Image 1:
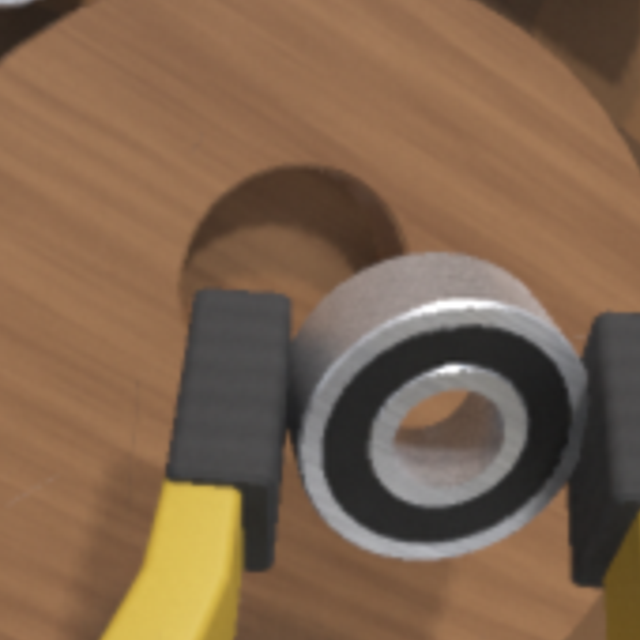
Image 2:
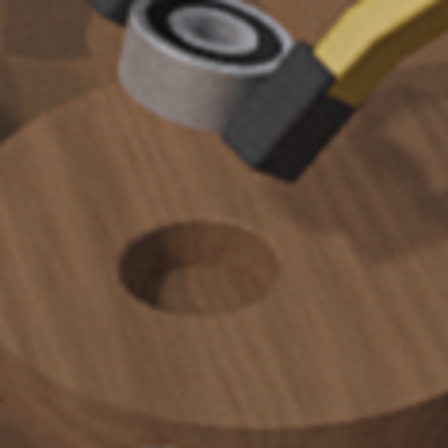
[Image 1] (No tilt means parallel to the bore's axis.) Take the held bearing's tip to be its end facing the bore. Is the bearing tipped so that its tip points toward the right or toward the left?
Its tip points toward the right.
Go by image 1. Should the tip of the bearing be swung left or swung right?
It should be swung left.
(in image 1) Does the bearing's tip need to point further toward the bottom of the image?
Yes
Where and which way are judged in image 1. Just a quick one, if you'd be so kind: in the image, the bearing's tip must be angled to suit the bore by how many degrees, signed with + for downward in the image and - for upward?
+13°
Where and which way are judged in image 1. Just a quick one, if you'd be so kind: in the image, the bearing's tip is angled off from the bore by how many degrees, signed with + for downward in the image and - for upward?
-13°
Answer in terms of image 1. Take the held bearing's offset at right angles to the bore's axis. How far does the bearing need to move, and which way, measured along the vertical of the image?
3 mm toward the top
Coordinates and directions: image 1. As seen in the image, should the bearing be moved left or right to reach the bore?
Left
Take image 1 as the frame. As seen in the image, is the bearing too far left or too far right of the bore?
Too far right
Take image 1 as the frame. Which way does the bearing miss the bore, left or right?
right
